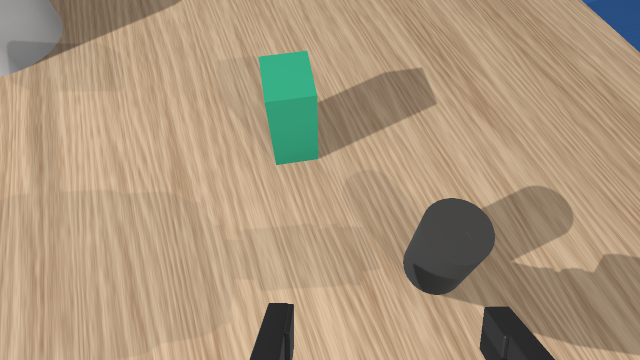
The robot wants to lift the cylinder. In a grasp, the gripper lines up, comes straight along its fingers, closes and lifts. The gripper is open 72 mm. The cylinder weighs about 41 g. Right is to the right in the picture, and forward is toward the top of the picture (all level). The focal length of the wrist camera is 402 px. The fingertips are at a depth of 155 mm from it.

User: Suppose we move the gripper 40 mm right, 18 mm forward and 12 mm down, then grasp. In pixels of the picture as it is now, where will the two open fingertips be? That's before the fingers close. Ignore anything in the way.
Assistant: [389, 286] and [556, 289]

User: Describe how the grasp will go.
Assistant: The fingers miss it, and close on air.
